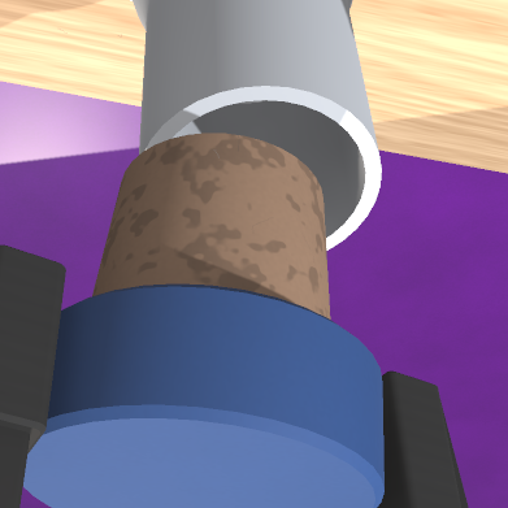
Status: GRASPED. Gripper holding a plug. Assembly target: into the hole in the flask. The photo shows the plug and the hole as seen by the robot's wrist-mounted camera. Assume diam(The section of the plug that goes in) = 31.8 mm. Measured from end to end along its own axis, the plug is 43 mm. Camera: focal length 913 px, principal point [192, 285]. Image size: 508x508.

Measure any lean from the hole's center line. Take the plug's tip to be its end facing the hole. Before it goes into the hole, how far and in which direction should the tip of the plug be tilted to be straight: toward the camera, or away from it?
9° away from the camera

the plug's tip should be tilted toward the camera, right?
no

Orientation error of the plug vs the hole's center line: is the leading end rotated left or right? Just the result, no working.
right

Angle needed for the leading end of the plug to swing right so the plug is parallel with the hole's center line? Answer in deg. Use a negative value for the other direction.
-6

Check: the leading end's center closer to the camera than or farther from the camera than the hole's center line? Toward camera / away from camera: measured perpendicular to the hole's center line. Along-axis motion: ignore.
closer

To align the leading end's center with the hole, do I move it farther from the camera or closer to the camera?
farther
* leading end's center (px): [221, 201]
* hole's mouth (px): [258, 186]
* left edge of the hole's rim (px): [153, 192]
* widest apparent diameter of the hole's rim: 212 px
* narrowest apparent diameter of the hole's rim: 157 px
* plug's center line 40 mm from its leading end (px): [195, 465]
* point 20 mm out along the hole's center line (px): [265, 283]
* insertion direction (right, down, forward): [0.00, -0.75, 0.66]
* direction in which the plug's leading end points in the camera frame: [0.09, -0.84, 0.53]
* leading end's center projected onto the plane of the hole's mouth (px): [219, 161]
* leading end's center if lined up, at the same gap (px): [261, 226]
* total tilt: 11°
